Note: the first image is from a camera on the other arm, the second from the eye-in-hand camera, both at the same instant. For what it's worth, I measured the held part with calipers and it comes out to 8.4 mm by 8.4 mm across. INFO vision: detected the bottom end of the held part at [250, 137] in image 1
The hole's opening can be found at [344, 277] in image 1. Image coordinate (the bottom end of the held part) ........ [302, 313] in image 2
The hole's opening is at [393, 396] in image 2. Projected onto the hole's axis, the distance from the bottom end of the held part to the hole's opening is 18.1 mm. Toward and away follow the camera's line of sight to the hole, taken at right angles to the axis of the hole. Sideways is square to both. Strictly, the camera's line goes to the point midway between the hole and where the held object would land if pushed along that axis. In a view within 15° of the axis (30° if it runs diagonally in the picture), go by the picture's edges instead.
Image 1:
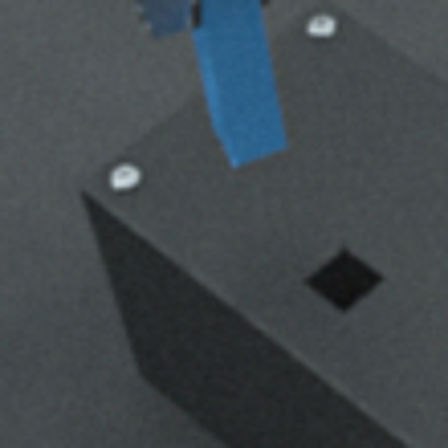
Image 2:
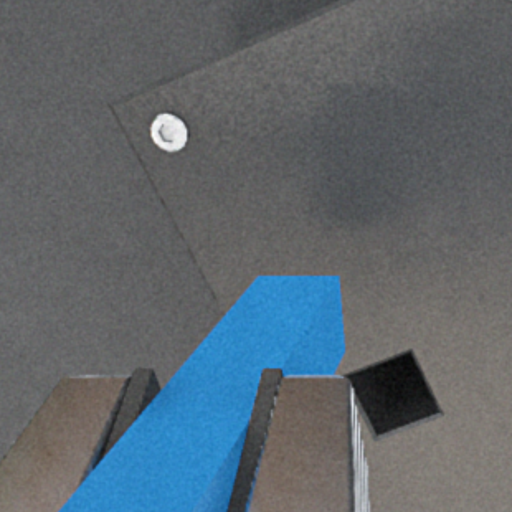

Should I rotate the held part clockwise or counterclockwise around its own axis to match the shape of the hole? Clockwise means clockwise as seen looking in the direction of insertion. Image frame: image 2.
counterclockwise
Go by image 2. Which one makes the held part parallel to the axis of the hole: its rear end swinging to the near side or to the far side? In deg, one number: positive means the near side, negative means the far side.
0
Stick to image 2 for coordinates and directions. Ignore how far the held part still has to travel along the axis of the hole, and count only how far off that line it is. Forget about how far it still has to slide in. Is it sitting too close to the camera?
Yes
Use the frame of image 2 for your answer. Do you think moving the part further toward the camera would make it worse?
Yes
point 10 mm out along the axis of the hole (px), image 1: [337, 237]
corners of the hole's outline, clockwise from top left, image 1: [303, 279], [344, 245], [385, 276], [344, 310]
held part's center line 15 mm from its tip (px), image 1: [235, 68]
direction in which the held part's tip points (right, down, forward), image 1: [-0.01, 0.51, 0.86]
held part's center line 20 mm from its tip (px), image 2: [257, 383]
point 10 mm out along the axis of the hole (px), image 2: [381, 428]
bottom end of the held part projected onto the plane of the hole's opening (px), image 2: [333, 266]
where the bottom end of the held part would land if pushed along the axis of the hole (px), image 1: [266, 214]
